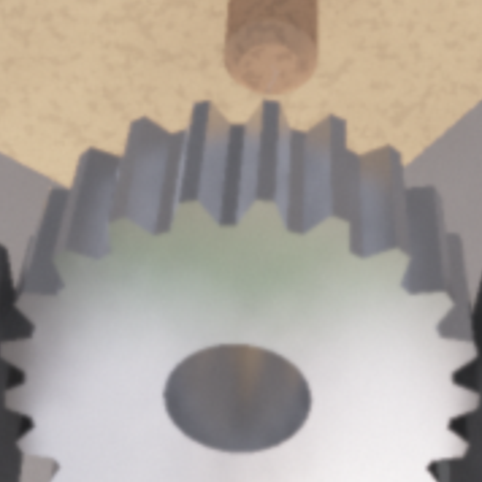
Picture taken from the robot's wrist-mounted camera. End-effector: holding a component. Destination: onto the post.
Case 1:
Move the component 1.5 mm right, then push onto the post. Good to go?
No. Swing the component's rear end 9° away from the camera, pivoting on its leading end. Then make that move, and slide it straight on.
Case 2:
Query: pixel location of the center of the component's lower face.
(245, 289)
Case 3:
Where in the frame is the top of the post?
(270, 68)
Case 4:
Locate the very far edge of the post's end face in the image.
(269, 92)
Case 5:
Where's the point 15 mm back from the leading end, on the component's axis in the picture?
(238, 391)
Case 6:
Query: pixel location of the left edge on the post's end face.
(239, 67)
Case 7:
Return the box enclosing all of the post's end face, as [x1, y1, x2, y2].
[239, 44, 301, 92]
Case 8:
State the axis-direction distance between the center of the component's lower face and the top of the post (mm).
34.8 mm
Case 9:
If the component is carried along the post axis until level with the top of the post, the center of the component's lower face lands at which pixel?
(257, 72)
